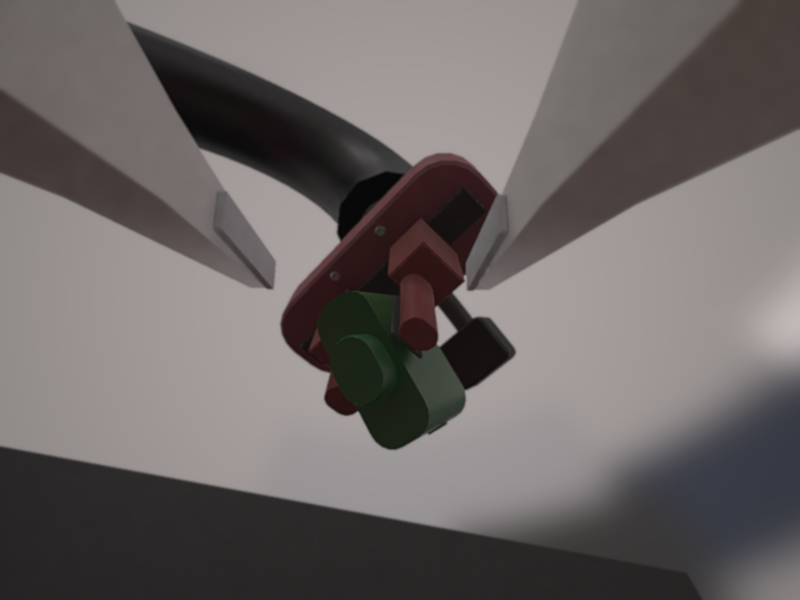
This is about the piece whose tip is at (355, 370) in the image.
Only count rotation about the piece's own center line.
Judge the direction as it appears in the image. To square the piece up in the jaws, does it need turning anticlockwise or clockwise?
anticlockwise
